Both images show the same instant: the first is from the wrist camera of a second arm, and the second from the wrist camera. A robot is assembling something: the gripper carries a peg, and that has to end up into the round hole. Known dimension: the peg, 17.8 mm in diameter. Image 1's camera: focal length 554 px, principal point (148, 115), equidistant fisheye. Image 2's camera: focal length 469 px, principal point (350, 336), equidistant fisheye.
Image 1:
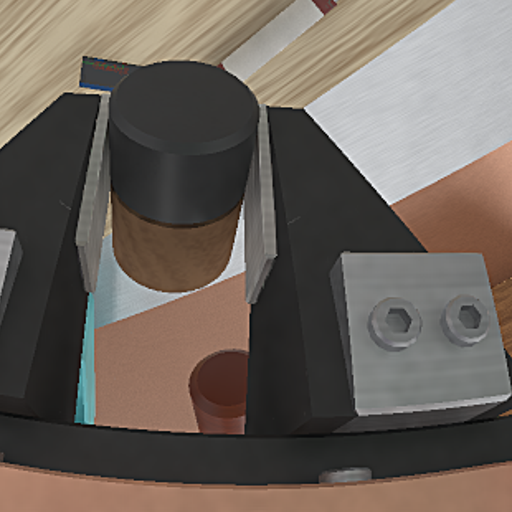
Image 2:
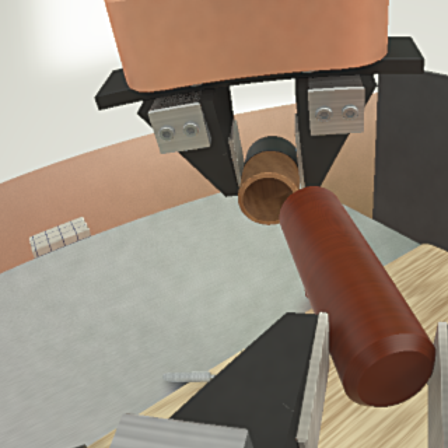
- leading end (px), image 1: (229, 377)
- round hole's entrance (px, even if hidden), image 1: (172, 244)
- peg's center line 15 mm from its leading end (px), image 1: (233, 408)
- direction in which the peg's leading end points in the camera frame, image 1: [-0.17, -0.84, -0.52]
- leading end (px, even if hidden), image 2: (309, 212)
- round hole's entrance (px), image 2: (268, 200)
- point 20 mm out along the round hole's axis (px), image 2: (265, 232)
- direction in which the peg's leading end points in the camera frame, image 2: [-0.29, -0.64, 0.71]
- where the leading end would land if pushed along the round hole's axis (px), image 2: (307, 165)
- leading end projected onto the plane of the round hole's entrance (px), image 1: (254, 305)
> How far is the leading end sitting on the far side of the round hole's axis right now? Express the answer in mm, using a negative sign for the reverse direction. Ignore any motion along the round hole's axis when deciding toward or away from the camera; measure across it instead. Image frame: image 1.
-9.9
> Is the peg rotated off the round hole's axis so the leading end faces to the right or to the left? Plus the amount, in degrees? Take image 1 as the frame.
12.5 deg left
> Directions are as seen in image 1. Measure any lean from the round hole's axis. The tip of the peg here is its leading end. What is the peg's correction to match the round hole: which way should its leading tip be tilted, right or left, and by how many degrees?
Right, 12.5 degrees
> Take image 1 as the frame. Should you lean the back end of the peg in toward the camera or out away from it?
away
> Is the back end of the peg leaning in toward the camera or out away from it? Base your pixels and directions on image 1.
toward
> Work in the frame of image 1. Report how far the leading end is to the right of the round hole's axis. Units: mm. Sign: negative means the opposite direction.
16.1
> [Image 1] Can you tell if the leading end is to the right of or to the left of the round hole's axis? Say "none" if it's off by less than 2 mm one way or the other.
right
